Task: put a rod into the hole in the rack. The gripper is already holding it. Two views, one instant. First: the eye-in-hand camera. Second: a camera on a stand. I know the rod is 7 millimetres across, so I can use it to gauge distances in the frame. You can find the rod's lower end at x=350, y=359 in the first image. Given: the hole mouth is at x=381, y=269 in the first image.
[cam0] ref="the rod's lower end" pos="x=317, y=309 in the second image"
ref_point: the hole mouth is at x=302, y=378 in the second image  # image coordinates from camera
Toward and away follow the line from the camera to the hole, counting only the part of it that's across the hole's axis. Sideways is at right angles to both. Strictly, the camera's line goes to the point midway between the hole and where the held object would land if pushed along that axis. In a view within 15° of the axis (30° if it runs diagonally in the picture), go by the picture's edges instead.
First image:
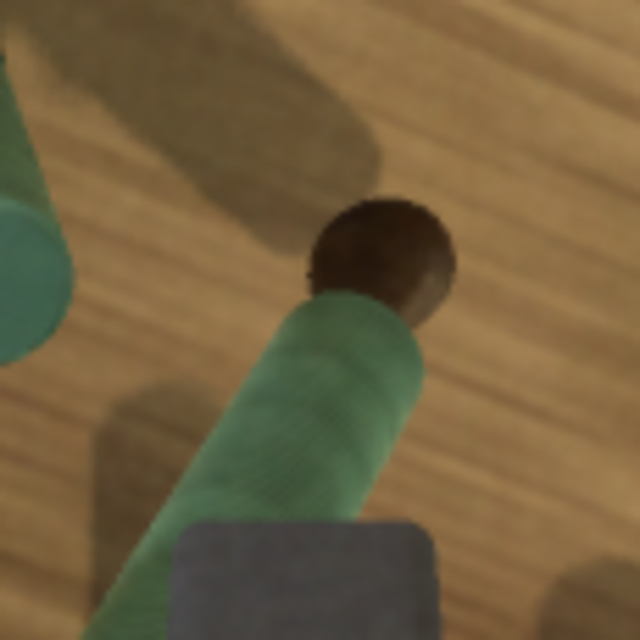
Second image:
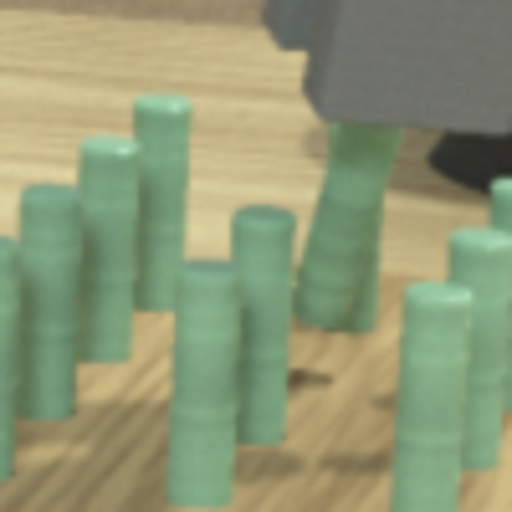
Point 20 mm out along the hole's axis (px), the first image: x=488, y=448
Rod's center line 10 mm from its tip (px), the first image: x=289, y=465
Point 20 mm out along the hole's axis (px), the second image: x=311, y=209
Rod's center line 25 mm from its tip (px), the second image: x=366, y=142
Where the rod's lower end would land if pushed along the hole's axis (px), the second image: x=313, y=387
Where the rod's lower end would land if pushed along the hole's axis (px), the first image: x=309, y=282
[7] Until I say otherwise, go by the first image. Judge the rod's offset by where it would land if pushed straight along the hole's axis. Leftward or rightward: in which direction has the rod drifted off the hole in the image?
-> Leftward
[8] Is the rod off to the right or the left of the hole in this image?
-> The left
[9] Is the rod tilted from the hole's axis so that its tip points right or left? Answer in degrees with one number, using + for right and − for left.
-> 25
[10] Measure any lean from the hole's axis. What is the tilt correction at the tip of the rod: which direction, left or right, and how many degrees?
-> Left, 25°
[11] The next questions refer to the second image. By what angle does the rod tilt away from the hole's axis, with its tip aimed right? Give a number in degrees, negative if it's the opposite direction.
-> -10
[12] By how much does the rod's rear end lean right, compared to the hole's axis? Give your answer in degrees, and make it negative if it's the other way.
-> 10
